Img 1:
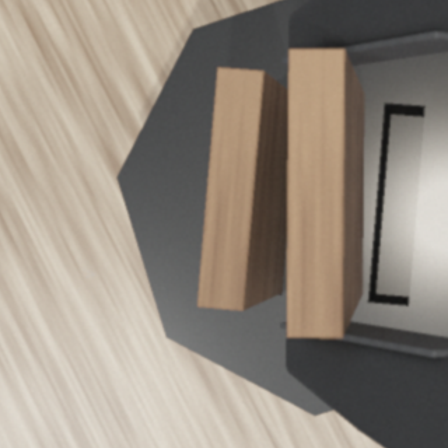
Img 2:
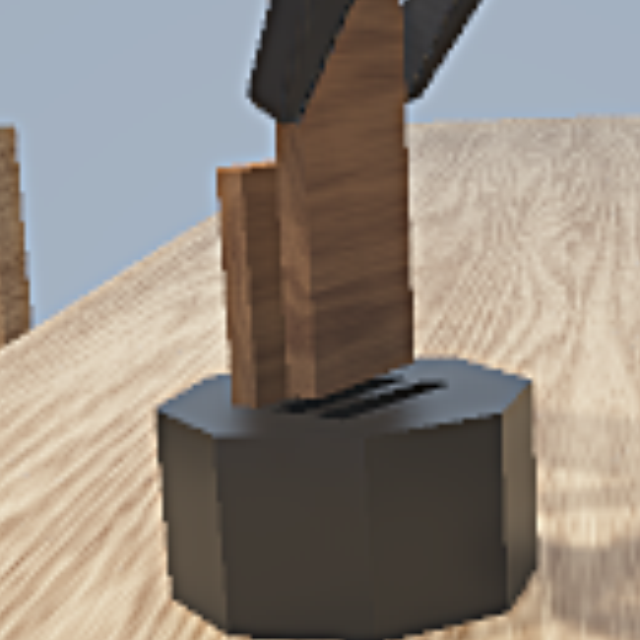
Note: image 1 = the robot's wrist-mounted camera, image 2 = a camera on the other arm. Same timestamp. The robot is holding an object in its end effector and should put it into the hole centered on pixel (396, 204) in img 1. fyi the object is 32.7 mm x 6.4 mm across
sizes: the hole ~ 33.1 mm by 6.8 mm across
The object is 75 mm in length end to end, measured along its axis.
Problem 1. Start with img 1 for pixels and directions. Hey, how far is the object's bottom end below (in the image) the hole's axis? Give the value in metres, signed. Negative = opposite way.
-0.0018

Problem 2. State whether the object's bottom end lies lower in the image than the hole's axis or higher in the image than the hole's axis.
higher

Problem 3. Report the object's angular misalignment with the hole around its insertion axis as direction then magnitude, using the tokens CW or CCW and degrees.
CCW 4

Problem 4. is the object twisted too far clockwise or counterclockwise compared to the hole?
counterclockwise

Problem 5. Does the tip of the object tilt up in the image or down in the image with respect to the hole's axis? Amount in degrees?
1° up

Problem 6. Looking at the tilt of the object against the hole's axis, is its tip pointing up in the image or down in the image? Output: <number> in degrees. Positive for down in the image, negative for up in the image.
-1

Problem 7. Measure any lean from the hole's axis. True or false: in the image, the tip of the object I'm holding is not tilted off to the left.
False

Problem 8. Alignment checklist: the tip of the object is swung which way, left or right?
left

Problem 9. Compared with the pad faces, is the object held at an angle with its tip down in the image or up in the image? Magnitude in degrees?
0°

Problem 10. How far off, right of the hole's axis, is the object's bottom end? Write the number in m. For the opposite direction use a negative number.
-0.0084

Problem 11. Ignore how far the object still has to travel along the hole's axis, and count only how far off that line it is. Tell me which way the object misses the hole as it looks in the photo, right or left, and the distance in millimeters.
Left, 8.4 millimeters
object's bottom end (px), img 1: (344, 193)
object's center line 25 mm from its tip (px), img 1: (337, 193)
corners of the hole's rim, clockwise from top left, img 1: (384, 102), (425, 105), (408, 306), (367, 302)
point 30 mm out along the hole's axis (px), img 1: (389, 202)
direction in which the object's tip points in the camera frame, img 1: [0.04, 0.02, 1.00]
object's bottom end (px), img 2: (353, 379)
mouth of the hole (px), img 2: (385, 399)
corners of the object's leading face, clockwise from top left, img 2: (288, 396), (388, 360), (414, 363), (316, 400)
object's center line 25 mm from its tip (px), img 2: (348, 250)
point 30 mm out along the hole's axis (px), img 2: (377, 240)
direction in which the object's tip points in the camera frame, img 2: [0.04, 0.95, 0.29]
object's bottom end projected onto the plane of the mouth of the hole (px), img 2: (354, 393)
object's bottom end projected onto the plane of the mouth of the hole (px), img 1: (345, 193)

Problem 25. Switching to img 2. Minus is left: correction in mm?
5.9 mm

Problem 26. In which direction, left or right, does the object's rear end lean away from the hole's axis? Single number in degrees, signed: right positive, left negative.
+1
